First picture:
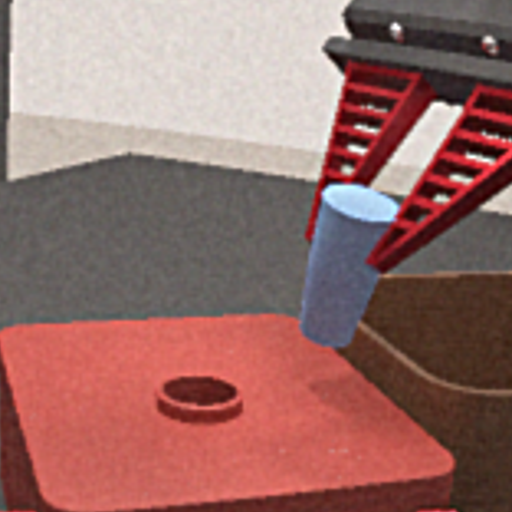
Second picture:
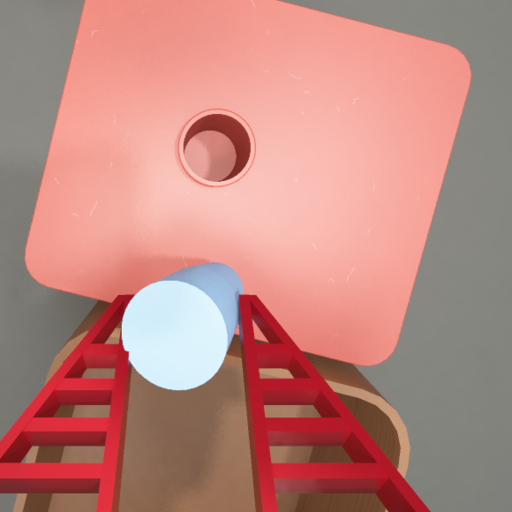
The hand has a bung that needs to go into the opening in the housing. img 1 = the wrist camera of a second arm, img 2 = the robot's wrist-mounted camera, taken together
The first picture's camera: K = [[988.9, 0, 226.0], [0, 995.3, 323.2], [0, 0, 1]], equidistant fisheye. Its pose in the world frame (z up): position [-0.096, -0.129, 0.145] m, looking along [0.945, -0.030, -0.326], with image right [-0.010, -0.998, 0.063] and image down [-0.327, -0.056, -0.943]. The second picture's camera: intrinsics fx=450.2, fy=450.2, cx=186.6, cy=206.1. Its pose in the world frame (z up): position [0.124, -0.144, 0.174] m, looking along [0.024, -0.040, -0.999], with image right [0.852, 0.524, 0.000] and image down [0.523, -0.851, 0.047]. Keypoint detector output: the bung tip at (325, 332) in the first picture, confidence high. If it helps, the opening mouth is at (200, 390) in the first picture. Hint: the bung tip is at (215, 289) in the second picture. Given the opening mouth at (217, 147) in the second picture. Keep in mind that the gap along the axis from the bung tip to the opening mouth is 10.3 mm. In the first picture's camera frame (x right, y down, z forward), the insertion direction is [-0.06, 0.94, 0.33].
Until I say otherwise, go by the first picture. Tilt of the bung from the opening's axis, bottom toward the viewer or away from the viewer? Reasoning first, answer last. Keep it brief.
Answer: If it were straight, the bung would be seen about 71° from end-on
It's seen about 59° from end-on
Its upper end leans 71 - 59 = 12° toward the viewer, so its bottom points away from the viewer
Answer: away
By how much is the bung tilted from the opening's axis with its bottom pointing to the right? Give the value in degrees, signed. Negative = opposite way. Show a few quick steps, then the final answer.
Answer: Bottom at (325, 332)
30 mm back along its center line: (354, 229)
If it were straight, that would be at (336, 218)
The difference has a component of 17.0 px to the right
At about 4.03 px/mm, that's 17.0 / 4.03 = 4.2 mm
Its upper end leans asin(4.2 / 30) = 8° that way, so its bottom points to the left
Answer: -8
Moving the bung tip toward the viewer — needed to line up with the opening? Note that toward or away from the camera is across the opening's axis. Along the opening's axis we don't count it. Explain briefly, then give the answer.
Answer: Bottom at (325, 332), opening at (200, 390)
Gap along the axis ≈ 10.3 mm
Pushed straight in, it lands at (321, 369)
Its miss has a component of 31.0 px away from the viewer
Scale that way ≈ 1.5 px/mm
Offset = 31.0 / 1.5 = 20.7 mm
Answer: yes
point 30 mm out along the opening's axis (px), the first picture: (207, 270)
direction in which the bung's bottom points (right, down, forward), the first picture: [-0.19, 0.83, 0.52]
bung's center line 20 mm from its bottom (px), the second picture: (196, 309)
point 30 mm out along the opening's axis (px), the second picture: (226, 135)
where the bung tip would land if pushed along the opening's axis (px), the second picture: (213, 281)
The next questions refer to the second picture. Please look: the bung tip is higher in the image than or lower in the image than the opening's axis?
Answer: lower
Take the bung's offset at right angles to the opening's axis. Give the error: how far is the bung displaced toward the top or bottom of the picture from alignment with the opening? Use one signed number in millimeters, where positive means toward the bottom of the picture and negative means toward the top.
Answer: +36.6 mm
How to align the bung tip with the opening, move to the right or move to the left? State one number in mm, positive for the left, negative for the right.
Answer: -0.9
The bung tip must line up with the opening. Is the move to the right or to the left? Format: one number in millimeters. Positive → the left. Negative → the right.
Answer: -0.9
